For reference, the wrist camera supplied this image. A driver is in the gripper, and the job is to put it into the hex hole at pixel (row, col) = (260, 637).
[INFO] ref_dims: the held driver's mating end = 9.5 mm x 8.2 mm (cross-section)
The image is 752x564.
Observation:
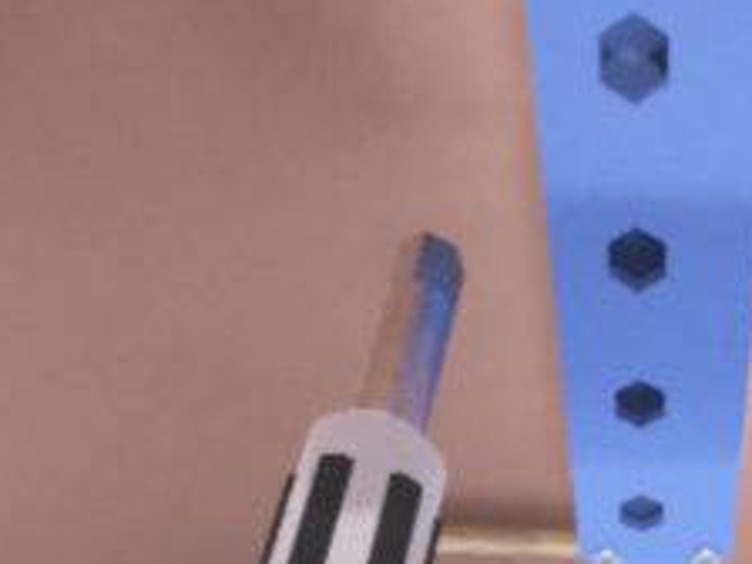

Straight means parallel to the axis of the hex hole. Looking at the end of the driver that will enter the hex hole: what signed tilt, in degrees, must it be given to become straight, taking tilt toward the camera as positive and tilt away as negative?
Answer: -9°

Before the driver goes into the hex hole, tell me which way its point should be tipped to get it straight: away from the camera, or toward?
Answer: Away

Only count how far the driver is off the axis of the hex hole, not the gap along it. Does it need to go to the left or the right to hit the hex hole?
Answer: right

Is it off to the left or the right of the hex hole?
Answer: left

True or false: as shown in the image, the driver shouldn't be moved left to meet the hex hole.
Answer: True

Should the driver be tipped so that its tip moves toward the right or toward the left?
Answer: Its tip should move toward the left.

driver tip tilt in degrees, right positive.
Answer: 4

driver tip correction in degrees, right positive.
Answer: -4
